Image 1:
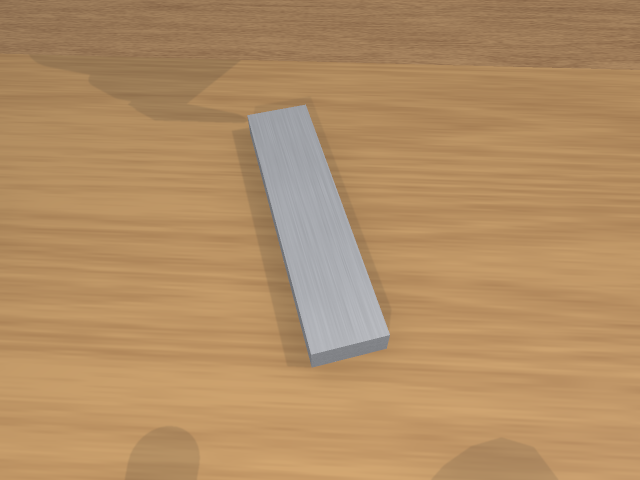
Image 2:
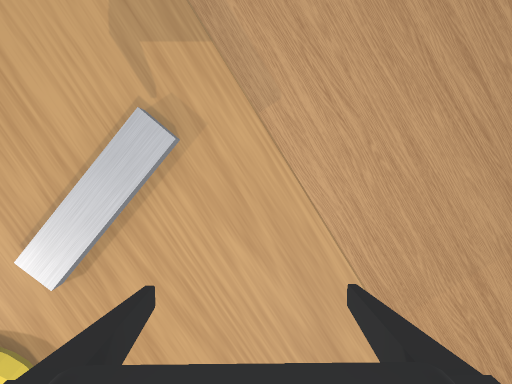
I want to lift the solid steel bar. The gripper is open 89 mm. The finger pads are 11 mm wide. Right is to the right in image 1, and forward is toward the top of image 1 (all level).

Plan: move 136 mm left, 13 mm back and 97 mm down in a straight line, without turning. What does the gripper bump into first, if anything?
Nothing
